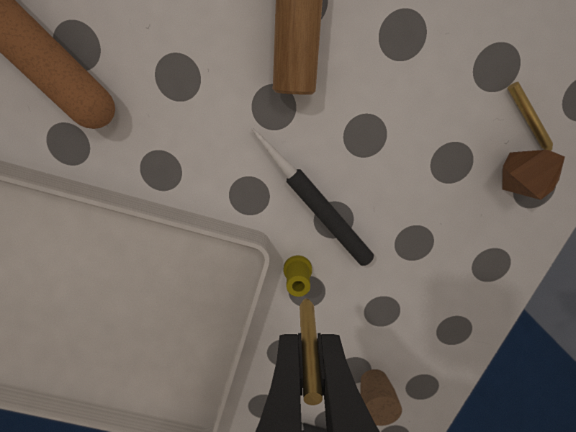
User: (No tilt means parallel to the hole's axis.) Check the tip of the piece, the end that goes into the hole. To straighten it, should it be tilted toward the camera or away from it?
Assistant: Away from it

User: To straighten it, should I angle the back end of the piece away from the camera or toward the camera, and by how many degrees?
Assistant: Toward the camera, 5.9 degrees

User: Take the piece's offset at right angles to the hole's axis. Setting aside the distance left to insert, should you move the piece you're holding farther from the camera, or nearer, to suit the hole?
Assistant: Farther

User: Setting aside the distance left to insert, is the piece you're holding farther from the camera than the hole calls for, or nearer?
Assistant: Nearer

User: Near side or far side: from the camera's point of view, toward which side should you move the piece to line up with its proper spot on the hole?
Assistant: Far side

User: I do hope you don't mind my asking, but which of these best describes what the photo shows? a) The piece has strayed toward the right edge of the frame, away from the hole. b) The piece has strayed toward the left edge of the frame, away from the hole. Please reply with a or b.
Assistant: a
